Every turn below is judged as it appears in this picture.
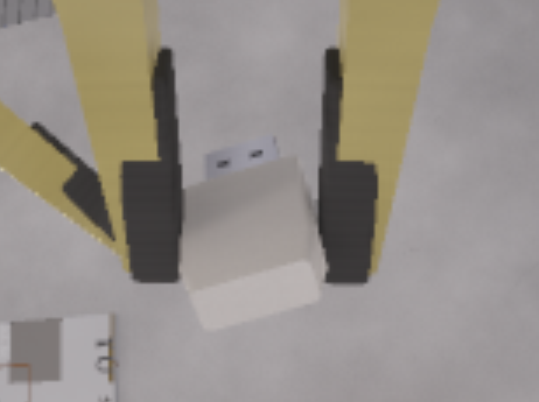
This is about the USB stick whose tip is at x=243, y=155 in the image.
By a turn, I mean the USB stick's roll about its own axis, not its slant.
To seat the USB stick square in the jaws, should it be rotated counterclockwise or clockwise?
Clockwise

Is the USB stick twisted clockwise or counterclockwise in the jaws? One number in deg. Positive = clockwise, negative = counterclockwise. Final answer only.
-17.3

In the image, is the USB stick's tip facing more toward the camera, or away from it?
Away
